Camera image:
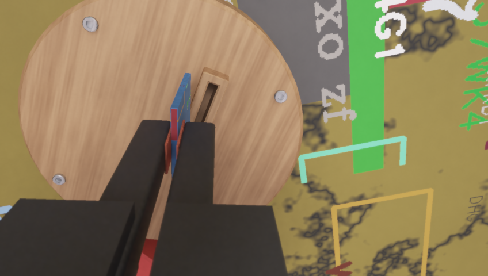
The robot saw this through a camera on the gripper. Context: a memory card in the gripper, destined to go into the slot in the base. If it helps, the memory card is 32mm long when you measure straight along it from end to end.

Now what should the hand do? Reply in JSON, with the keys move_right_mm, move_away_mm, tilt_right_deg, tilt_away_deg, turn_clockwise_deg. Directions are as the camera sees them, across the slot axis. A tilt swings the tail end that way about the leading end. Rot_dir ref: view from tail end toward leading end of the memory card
{"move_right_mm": 6.2, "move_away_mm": 4.3, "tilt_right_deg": 1, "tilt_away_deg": -2, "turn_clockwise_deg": 17}
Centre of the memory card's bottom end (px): (187, 103)
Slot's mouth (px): (202, 113)
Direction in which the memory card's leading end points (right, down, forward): [-0.03, -0.47, 0.88]
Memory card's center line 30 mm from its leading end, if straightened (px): (178, 140)
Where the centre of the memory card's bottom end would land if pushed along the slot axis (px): (188, 100)
